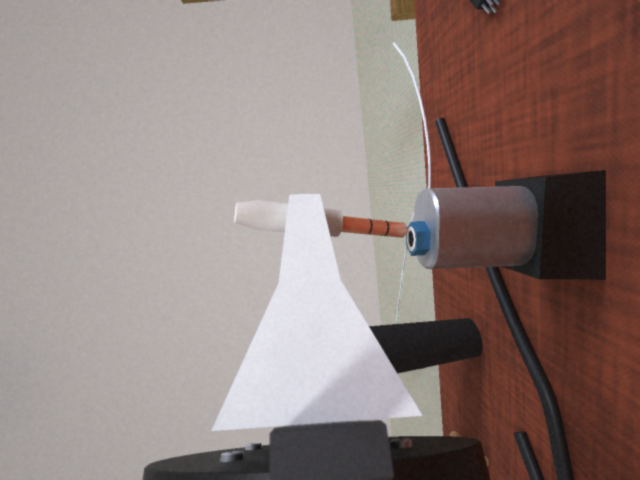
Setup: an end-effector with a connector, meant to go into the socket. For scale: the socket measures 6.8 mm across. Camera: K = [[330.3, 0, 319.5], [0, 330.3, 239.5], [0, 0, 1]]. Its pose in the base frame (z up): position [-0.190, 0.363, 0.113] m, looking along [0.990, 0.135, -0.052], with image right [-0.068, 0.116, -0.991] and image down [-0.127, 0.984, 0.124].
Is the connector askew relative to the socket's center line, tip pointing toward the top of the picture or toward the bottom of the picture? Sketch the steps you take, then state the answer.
Tip at (404, 230)
50 mm back along its center line: (287, 218)
If it were straight, that would be at (283, 234)
The difference has a component of 15.0 px toward the top of the picture
At about 2.59 px/mm, that's 15.0 / 2.59 = 5.8 mm
Its rear end leans asin(5.8 / 50) = 7° that way, so its tip points toward the bottom of the picture
Final answer: down
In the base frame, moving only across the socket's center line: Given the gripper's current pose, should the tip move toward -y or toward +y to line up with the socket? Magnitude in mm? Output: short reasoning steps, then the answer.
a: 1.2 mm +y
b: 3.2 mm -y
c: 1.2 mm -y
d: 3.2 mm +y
Move toward the bottom of the picture ≈ 3.6 mm, along [-0.12, 0.99, 0.09]
Move away from the viewer ≈ -2.9 mm, along [0.99, 0.12, 0.01]
y: 3.6 × 0.99 + -2.9 × 0.12 = 3.2 mm
Final answer: d
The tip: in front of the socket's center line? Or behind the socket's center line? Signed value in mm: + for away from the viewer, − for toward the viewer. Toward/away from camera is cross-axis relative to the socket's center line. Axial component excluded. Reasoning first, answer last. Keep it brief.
Tip at (404, 230), socket at (411, 238)
Gap along the axis ≈ 1.8 mm
Pushed straight in, it lands at (408, 230)
Its miss has a component of 2.4 px away from the viewer
Scale that way ≈ 0.81 px/mm
Offset = 2.4 / 0.81 = 3.0 mm
Final answer: +3.0
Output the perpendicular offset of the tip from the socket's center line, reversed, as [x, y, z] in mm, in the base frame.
[-3.3, 3.2, 0.3]
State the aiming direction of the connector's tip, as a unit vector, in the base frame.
[0.25, 0.23, -0.94]
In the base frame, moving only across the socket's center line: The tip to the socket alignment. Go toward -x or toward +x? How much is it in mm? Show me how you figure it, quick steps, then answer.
Move toward the bottom of the picture ≈ 3.6 mm, along [-0.12, 0.99, 0.09]
Move away from the viewer ≈ -2.9 mm, along [0.99, 0.12, 0.01]
x: 3.6 × -0.12 + -2.9 × 0.99 = -3.3 mm
Final answer: 3.3 mm -x
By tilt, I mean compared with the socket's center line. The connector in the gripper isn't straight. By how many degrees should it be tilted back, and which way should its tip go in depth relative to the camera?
16°, tip toward the camera
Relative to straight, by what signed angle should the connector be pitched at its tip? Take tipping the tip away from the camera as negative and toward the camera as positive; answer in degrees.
+16°
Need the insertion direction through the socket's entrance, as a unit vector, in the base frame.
[0.00, 0.09, -1.00]
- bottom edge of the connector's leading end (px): (403, 235)
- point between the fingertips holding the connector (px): (304, 211)
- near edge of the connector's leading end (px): (407, 230)
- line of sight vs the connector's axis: 57 deg
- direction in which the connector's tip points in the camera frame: [0.94, 0.08, 0.33]
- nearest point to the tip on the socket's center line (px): (406, 238)
